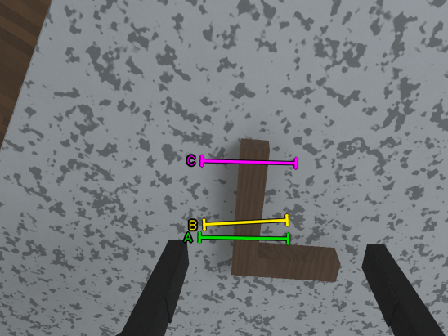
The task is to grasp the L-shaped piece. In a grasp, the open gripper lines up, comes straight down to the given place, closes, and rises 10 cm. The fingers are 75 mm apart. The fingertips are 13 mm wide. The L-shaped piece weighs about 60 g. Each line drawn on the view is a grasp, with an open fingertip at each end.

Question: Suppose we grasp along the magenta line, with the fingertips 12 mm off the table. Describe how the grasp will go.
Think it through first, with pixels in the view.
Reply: Open fingertips: [201, 160] and [296, 163]
Way in: clear.
The fingers overlap it by 11 mm from their tips.
Width at the pads: 21 mm
Once gripped, the pads press on it head-on.
Weight: about 60 g
Center of mass: [267, 232], 70 mm horizontally from the middle of where it's gripped
The pads can hold that.
Answer: It's held firmly, and lifts cleanly.
